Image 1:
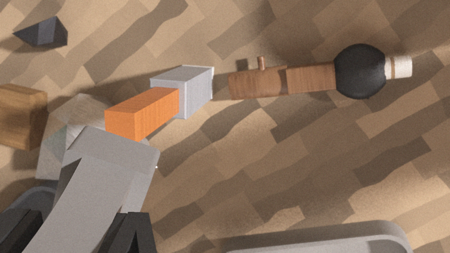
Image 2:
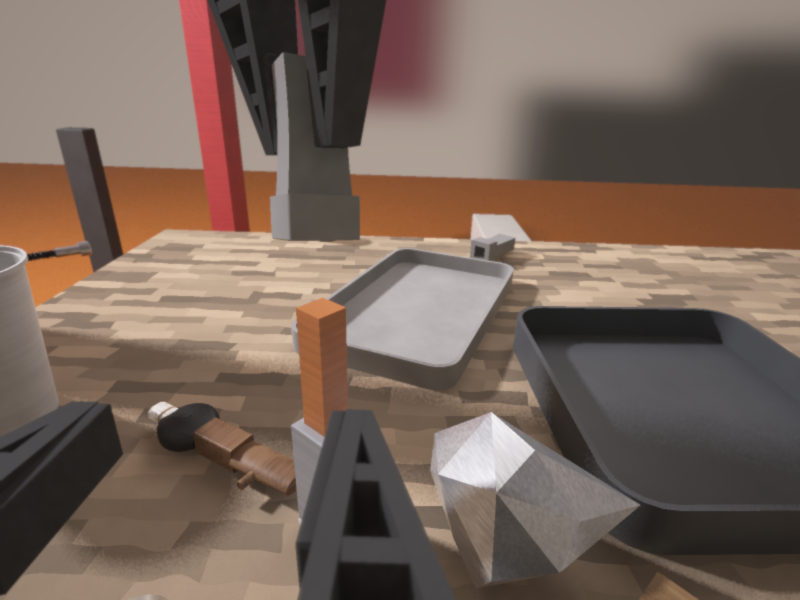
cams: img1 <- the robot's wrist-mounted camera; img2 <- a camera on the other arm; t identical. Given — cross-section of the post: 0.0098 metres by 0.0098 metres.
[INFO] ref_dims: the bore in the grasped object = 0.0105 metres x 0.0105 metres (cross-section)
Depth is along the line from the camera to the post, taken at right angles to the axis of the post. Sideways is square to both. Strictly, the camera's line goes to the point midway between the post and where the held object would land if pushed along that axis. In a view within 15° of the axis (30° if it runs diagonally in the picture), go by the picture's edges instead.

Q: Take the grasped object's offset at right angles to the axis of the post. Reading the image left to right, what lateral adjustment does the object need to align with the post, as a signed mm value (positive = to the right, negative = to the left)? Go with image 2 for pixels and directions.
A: +1 mm

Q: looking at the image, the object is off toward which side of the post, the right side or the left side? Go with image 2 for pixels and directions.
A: the left side

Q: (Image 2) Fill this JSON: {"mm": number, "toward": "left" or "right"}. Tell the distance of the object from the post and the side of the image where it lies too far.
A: {"mm": 1, "toward": "left"}

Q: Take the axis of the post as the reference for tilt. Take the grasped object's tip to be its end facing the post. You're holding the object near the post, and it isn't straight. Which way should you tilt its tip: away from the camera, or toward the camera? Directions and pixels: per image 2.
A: away

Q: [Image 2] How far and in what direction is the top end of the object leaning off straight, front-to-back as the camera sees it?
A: 15° away from the camera

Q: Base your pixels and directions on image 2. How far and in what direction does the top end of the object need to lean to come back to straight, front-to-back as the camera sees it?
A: 15° toward the camera

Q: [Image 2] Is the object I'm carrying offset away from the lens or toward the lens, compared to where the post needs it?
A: It's offset away from the lens.
